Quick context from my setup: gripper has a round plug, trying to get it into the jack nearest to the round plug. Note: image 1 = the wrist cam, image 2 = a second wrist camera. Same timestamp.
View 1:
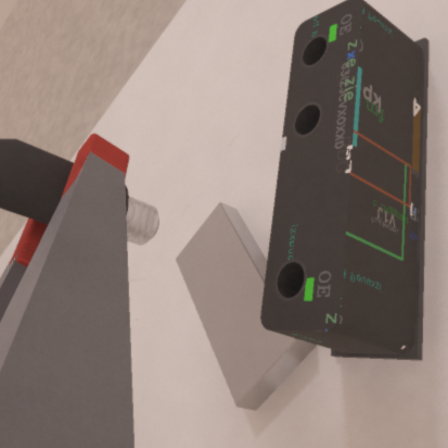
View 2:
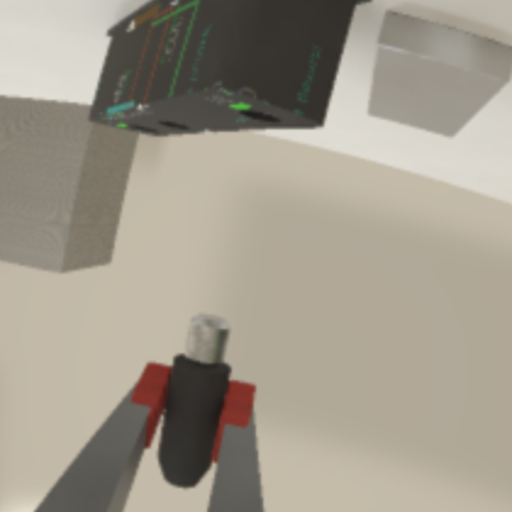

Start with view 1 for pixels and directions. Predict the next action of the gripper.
It's lined up and straight, so guide it straight in.
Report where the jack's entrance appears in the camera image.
[290, 279]
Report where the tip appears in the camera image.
[150, 227]
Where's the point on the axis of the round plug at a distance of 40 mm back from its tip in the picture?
[25, 180]
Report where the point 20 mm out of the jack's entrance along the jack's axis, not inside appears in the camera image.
[249, 264]
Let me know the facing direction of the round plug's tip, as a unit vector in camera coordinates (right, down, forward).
[0.76, 0.36, 0.55]
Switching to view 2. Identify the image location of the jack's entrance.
[260, 116]
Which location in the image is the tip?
[212, 317]
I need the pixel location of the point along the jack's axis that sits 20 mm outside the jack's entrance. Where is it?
[243, 182]
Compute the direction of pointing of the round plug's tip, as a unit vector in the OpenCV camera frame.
[0.24, -0.94, -0.23]
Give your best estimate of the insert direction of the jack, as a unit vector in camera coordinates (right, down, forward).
[0.24, -0.94, -0.23]
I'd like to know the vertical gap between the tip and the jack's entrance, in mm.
60 mm
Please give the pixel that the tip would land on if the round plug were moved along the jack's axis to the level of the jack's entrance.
[260, 116]
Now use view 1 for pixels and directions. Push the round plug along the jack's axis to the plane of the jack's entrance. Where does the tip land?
[290, 279]
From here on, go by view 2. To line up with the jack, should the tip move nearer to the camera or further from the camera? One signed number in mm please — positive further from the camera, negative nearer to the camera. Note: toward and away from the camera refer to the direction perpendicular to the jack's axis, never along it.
0
